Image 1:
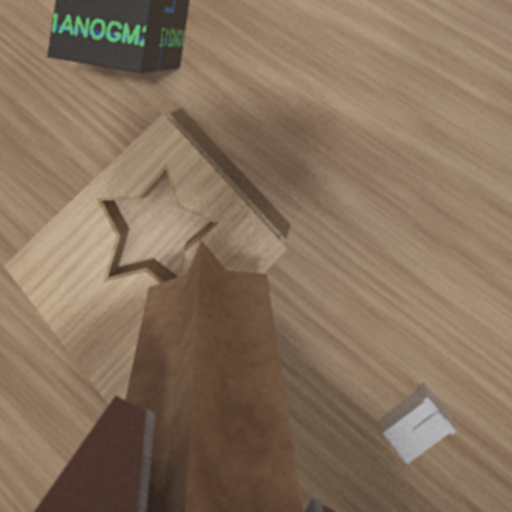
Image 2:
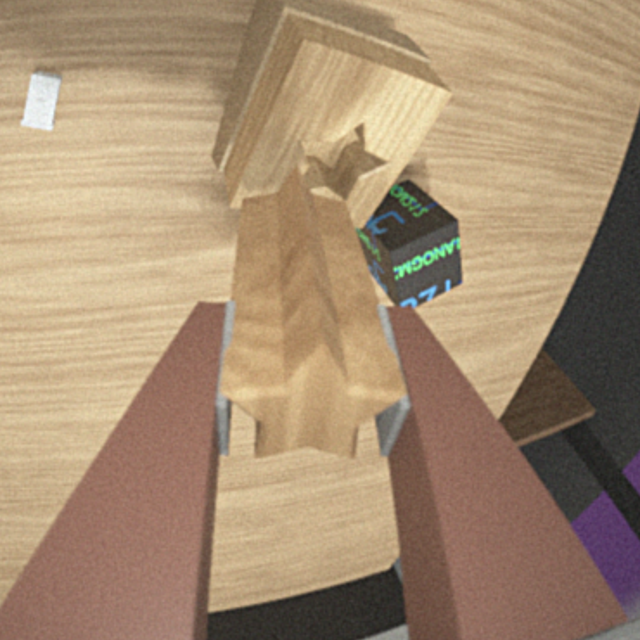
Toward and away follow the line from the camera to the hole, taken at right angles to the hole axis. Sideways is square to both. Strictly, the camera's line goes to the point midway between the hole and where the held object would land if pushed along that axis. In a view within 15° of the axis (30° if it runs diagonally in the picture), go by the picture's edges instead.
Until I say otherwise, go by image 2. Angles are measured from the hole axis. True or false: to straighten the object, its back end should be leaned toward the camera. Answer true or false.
false
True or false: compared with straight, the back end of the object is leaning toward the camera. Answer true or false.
true
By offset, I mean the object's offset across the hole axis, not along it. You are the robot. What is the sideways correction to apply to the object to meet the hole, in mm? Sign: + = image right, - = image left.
+21.1 mm
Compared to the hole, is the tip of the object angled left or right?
Right.
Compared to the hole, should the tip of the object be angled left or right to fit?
Left.
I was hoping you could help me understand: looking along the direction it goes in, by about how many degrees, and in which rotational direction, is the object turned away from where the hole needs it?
17.6° counterclockwise
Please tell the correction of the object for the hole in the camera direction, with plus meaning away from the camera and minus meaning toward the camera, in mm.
+11.7 mm
